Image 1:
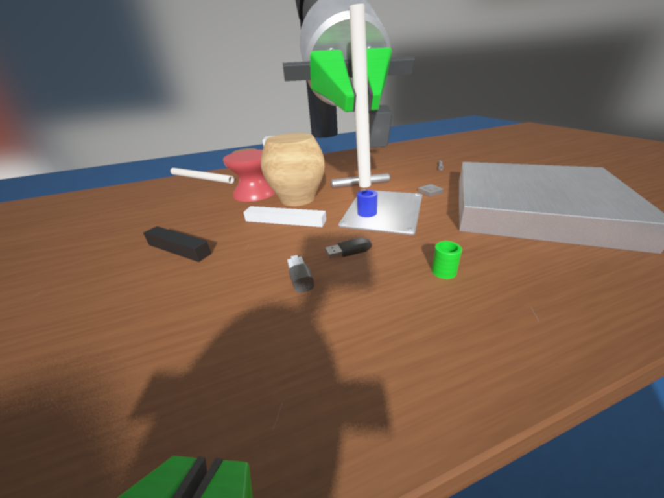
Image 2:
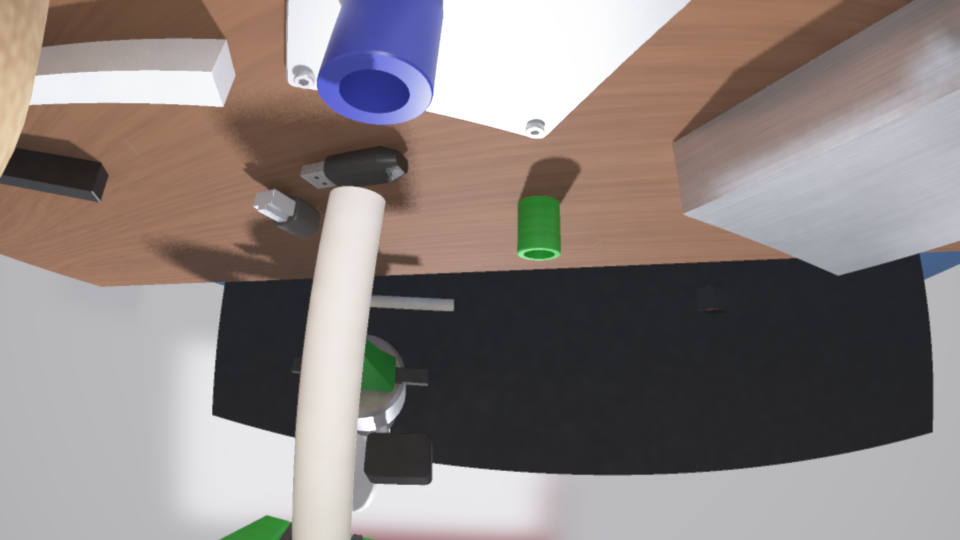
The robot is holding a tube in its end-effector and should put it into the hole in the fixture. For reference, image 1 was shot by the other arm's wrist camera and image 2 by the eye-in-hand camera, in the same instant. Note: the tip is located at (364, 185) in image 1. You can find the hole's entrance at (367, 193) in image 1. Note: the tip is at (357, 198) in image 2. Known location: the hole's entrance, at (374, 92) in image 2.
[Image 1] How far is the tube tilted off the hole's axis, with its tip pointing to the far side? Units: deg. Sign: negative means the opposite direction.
+1
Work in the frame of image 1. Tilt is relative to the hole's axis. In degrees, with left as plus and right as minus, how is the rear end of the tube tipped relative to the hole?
+2°
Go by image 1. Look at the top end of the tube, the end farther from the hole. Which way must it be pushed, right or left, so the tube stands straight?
Right
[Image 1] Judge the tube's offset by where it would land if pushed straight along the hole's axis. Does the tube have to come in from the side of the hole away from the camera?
No
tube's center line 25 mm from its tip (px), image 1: (363, 159)
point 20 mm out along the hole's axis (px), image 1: (367, 174)
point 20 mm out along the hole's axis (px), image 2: (356, 189)
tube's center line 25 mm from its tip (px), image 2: (337, 323)
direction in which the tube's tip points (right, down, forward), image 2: [0.08, -0.97, 0.25]
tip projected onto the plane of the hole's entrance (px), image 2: (368, 135)
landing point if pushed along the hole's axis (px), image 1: (364, 199)
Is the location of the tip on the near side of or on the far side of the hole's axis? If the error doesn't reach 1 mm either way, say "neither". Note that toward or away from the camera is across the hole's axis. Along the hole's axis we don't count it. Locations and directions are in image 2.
far side
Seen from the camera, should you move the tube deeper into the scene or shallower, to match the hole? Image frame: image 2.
Shallower
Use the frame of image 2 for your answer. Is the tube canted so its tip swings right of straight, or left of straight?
Right
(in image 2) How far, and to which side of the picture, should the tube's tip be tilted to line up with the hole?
2° to the left
